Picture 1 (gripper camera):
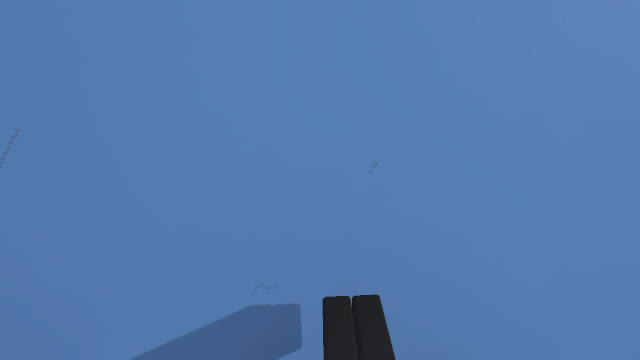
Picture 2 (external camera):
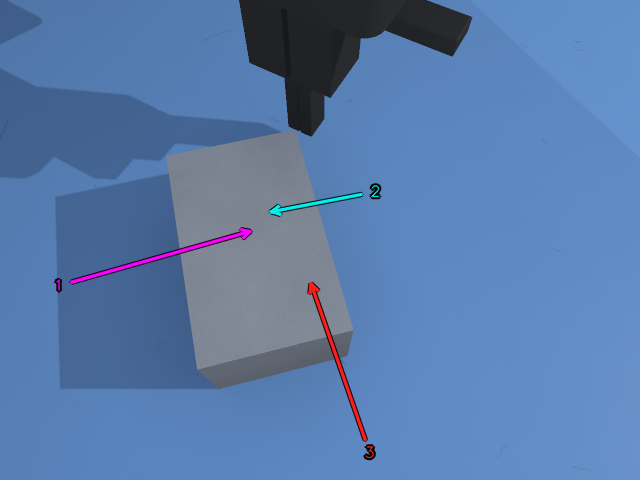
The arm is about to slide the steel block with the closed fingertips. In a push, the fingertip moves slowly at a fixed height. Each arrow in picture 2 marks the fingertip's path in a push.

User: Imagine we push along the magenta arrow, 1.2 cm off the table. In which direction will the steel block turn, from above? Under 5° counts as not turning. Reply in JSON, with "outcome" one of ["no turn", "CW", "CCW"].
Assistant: {"outcome": "CW"}

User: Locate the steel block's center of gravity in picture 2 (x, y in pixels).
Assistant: [257, 257]
